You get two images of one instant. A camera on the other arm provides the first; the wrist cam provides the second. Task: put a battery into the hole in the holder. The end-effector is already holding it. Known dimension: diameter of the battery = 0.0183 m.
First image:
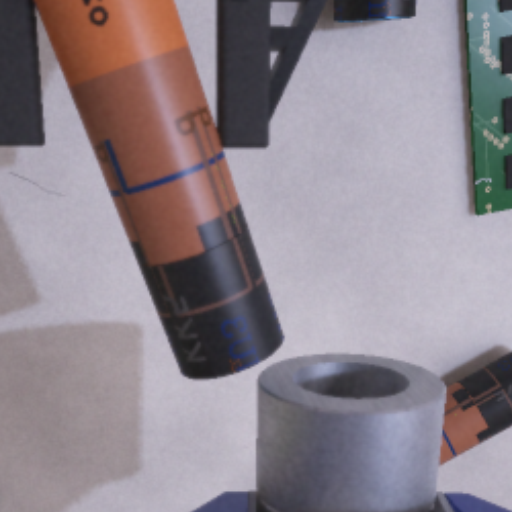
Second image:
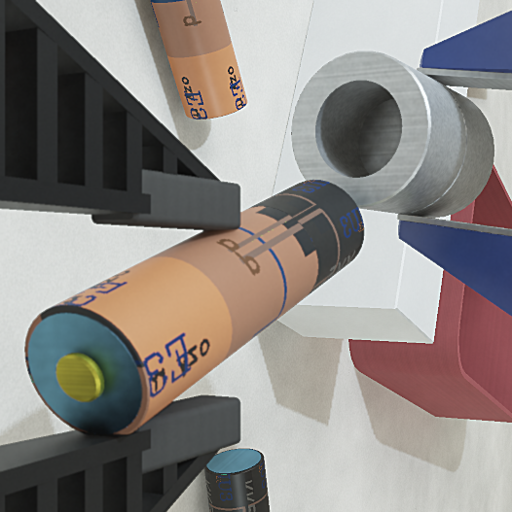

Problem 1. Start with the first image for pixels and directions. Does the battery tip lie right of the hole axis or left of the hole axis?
left
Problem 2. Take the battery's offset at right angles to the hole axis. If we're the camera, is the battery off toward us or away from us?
away from us
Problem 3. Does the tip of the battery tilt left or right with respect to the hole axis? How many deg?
18.2° right
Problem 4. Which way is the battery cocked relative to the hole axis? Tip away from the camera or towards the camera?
away
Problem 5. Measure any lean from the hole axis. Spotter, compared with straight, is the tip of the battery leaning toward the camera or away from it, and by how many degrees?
Away from the camera, 6.5°
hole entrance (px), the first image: [350, 379]
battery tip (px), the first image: [232, 354]
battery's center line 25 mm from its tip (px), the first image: [180, 211]
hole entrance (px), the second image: [357, 128]
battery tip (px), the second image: [321, 225]
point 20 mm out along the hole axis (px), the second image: [302, 110]
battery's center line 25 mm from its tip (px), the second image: [254, 267]
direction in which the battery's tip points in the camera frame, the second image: [0.29, -0.33, 0.90]
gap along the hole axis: 0.0029 m
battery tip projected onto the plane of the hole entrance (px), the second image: [329, 225]
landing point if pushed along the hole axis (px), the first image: [232, 371]
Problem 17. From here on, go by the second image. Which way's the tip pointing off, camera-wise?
Away from the camera.
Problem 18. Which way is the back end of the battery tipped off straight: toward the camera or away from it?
The back end is tipped toward the camera.
